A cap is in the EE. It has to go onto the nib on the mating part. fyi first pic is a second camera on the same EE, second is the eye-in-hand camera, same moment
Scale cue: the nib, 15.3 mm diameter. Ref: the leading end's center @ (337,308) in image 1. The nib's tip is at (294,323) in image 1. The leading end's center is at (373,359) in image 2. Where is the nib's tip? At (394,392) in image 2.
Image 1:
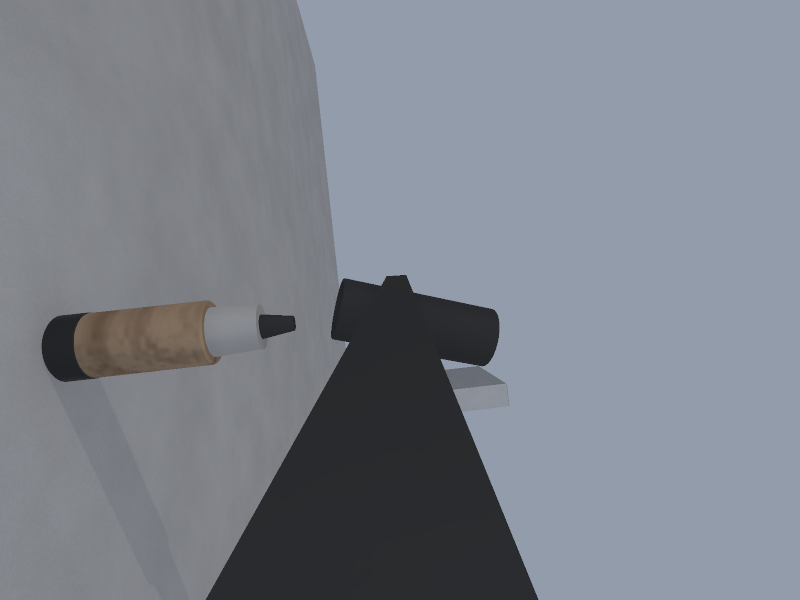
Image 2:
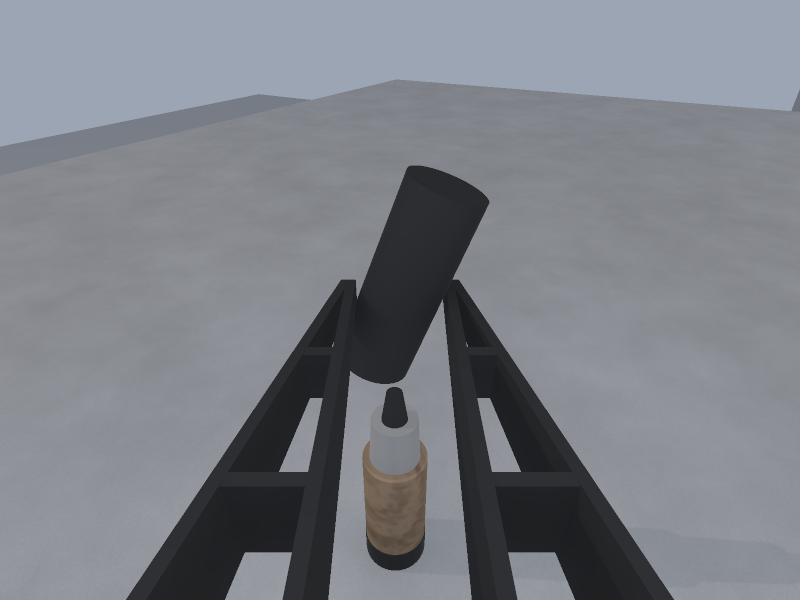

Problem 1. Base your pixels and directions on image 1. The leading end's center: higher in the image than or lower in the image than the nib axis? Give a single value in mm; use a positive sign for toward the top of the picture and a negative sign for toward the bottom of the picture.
+3.0
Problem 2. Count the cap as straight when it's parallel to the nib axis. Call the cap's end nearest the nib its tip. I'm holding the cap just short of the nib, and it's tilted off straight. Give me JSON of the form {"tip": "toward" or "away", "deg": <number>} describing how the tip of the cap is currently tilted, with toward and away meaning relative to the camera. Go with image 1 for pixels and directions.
{"tip": "toward", "deg": 11}
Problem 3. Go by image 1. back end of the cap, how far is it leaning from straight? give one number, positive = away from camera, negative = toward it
+11°
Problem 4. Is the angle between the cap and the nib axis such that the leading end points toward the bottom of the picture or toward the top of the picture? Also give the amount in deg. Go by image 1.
17° up
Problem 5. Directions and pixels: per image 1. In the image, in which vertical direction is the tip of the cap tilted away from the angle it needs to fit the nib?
Up
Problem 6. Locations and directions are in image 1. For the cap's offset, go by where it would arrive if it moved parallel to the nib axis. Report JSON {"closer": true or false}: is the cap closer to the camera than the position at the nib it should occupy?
{"closer": true}
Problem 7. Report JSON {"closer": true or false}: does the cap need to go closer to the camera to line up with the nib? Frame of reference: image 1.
{"closer": false}
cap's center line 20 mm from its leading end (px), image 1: (401,320)
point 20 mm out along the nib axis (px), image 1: (359,316)
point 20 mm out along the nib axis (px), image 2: (394,332)
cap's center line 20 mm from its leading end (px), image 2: (400,295)
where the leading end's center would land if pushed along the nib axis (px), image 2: (374,400)
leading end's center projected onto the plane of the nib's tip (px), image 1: (289,313)
